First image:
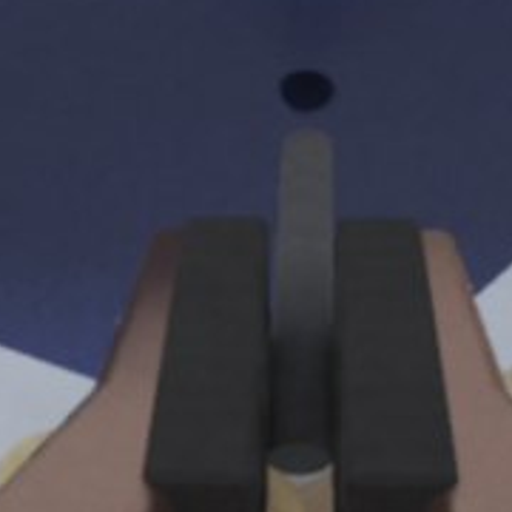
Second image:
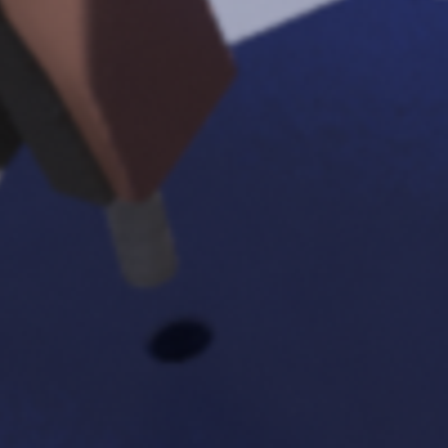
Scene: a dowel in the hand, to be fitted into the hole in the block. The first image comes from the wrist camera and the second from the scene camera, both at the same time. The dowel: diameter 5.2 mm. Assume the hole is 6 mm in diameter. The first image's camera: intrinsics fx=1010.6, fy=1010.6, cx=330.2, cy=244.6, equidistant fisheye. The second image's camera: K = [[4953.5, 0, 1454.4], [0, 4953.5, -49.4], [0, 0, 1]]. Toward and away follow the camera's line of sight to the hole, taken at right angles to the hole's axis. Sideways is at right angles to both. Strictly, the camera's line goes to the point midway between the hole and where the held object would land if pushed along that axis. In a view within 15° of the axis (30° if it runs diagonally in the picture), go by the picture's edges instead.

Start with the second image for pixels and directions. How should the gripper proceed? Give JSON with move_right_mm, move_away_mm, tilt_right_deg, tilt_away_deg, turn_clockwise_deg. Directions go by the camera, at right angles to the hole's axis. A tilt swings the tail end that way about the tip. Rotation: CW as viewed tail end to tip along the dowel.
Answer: {"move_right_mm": 0.9, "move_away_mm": 0.5, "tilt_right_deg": -1, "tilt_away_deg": 0, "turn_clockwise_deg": 0}
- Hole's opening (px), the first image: (306, 94)
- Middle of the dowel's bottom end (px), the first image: (308, 148)
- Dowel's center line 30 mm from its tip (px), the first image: (300, 390)
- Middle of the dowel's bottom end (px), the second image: (150, 268)
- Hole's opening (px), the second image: (179, 338)
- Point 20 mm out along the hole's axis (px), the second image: (137, 187)
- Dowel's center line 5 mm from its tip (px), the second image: (140, 230)
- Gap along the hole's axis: 10.1 mm
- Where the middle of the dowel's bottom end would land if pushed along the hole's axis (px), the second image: (171, 343)
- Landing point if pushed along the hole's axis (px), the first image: (308, 87)
